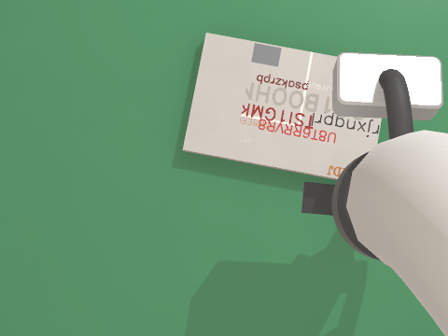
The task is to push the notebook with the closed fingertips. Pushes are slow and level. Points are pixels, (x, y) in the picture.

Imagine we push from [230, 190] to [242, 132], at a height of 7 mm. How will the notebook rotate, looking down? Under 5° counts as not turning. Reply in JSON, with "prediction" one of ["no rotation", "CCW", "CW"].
{"prediction": "CW"}
